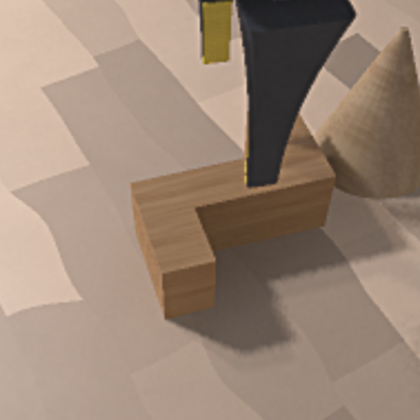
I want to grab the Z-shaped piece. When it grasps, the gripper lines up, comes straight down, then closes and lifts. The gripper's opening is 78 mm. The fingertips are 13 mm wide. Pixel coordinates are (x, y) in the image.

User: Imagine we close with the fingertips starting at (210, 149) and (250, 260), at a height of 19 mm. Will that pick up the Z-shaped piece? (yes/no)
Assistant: yes
